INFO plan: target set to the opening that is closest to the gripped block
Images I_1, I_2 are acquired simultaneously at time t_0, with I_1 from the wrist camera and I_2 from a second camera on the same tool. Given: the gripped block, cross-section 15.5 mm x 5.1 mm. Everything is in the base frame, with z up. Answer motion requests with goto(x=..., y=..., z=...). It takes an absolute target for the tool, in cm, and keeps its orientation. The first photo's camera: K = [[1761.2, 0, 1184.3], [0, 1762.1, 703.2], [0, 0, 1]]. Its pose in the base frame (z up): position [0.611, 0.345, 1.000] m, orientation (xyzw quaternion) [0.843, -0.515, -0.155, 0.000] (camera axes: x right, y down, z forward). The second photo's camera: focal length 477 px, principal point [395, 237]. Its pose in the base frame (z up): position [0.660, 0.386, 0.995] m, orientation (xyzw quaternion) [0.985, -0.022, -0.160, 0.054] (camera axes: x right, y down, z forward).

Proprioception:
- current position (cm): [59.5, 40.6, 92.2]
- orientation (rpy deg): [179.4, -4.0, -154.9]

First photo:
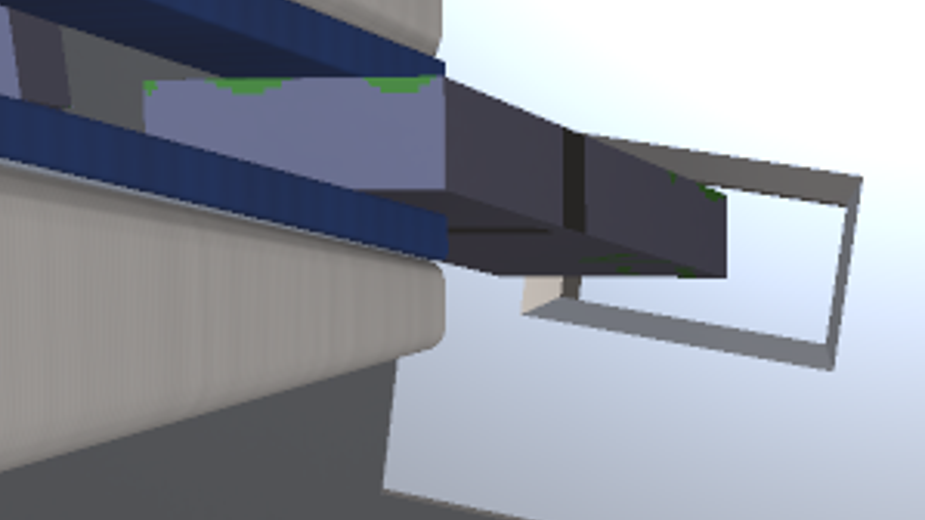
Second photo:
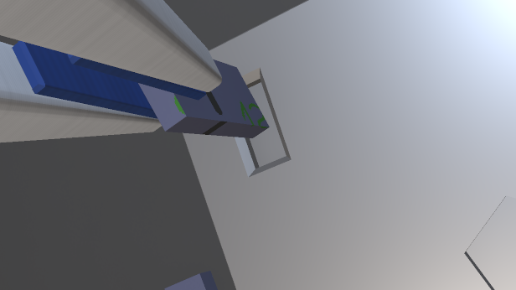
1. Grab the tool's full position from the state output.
[59.5, 40.6, 92.2]
